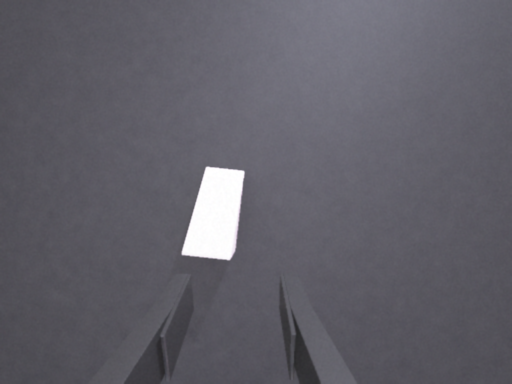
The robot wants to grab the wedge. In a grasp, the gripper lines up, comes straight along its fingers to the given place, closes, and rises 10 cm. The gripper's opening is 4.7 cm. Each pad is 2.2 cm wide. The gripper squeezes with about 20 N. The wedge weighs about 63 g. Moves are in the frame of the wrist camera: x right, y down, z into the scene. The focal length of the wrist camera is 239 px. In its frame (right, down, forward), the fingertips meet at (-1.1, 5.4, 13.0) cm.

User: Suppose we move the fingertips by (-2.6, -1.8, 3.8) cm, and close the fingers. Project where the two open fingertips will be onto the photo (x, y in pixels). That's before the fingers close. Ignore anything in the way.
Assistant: (169, 244) and (236, 243)

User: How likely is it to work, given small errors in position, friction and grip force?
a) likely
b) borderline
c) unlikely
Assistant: c

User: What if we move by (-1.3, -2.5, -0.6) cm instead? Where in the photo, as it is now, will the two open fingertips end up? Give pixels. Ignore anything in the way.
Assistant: (163, 249) and (254, 248)

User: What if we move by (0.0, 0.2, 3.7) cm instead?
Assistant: (206, 273) and (274, 272)

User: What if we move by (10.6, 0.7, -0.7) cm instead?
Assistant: (396, 312) and (486, 311)

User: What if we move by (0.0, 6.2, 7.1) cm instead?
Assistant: (215, 330) and (271, 330)

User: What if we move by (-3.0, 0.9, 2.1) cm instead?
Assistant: (153, 292) and (227, 291)

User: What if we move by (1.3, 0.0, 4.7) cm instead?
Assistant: (227, 264) and (291, 264)

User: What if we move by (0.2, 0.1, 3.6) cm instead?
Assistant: (208, 271) and (276, 270)

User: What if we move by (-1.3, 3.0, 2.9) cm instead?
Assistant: (184, 319) and (255, 319)
